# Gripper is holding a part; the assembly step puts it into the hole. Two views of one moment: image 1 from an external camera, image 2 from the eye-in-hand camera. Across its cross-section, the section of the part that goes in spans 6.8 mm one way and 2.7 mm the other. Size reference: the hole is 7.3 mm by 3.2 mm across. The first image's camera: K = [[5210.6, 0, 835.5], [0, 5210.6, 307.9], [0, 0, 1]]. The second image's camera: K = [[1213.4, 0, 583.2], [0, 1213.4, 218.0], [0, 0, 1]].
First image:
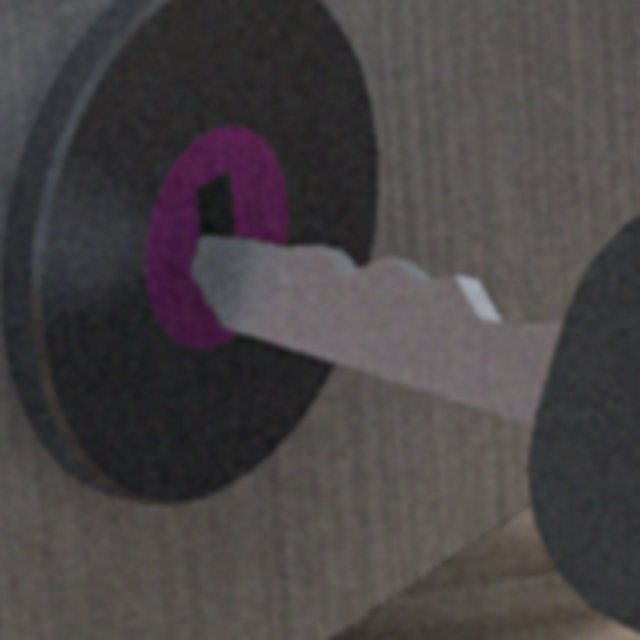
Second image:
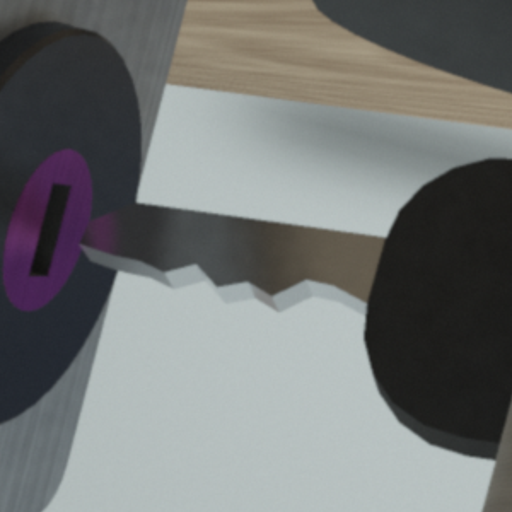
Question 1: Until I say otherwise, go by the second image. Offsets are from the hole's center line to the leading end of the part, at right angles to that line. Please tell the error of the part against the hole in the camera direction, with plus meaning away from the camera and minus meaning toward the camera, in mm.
+3.1 mm

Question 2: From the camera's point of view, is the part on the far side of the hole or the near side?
The far side

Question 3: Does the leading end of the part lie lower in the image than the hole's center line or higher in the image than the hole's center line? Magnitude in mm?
lower, 0.1 mm

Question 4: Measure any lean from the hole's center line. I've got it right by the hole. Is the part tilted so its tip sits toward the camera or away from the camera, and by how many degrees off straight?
Tip away from the camera, 3°

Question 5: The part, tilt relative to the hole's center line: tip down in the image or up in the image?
down

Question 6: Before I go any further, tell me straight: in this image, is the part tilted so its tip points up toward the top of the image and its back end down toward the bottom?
No

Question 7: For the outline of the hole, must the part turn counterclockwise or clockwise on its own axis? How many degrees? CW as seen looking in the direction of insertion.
counterclockwise, 29°
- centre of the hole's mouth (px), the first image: [217, 237]
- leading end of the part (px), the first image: [209, 256]
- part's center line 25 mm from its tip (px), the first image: [588, 376]
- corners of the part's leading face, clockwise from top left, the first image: [201, 236], [226, 242], [216, 276], [191, 271]
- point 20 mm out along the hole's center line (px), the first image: [506, 302]
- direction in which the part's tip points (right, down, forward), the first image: [-0.87, -0.26, 0.42]
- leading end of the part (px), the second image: [89, 241]
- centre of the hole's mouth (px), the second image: [49, 230]
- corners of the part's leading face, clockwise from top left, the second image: [88, 222], [100, 239], [90, 261], [79, 243]
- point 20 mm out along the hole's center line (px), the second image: [300, 292]
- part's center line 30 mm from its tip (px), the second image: [461, 294]
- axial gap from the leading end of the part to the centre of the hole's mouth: 1.9 mm
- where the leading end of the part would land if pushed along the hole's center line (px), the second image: [66, 236]
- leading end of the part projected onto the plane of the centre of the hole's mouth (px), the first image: [182, 250]

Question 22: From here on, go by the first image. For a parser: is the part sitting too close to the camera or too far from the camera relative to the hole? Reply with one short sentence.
It is too close to the camera.

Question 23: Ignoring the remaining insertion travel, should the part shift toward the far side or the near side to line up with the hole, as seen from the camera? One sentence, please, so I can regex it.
It should shift toward the far side.

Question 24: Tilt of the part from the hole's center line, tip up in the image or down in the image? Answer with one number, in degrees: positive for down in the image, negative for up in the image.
-4
